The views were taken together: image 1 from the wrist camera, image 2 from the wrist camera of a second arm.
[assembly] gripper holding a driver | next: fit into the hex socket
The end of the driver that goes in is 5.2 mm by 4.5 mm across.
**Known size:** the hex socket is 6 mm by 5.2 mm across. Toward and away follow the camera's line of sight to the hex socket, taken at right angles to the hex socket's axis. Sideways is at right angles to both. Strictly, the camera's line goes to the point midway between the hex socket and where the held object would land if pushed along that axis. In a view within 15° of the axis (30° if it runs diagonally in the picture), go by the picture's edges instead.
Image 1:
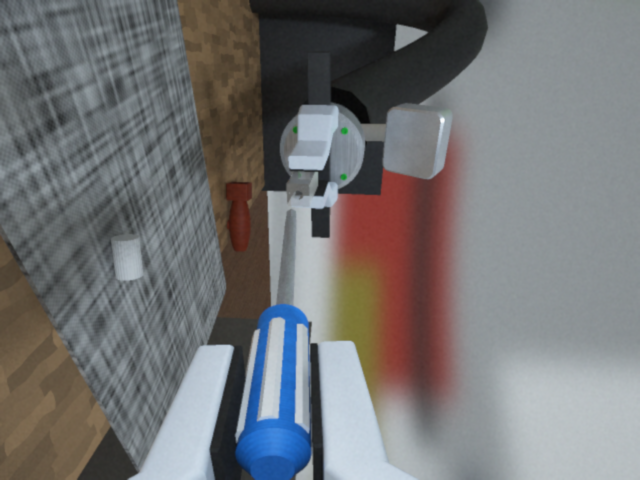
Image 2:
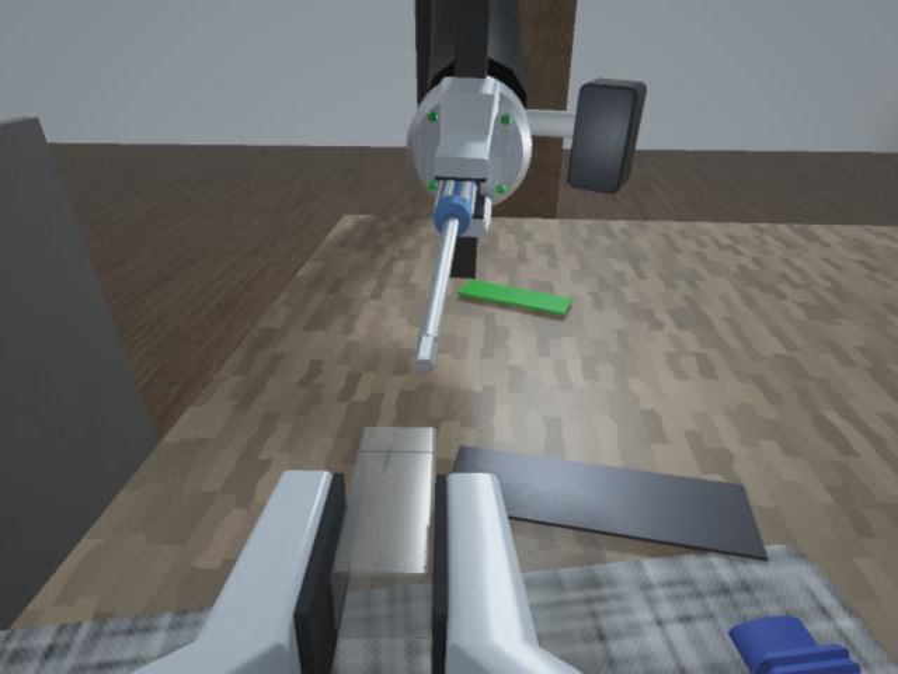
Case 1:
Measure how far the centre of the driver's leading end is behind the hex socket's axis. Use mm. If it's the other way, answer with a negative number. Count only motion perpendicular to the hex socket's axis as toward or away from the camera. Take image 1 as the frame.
-4
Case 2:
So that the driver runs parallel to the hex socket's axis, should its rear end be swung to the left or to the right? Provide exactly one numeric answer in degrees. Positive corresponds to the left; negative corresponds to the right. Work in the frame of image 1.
7
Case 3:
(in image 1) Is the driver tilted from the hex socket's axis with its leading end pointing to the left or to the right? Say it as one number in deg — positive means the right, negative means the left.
-7
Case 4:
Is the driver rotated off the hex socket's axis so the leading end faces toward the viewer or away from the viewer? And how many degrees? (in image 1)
away, 9 degrees
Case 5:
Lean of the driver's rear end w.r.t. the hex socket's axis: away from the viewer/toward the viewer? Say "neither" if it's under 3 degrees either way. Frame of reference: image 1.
toward
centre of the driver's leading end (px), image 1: (291, 213)
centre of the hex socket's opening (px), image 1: (298, 195)
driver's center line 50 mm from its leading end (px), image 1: (288, 261)
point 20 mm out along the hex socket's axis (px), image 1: (290, 210)
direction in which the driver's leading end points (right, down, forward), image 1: [-0.04, -0.41, 0.91]
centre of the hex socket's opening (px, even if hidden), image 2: (400, 455)
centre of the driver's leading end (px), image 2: (423, 367)
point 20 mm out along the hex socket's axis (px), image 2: (406, 399)
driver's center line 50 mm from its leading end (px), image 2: (442, 268)
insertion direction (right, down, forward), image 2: [0.01, 0.42, -0.91]
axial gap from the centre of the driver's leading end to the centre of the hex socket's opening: 30 mm
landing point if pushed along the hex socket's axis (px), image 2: (417, 443)
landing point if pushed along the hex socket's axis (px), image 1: (302, 189)
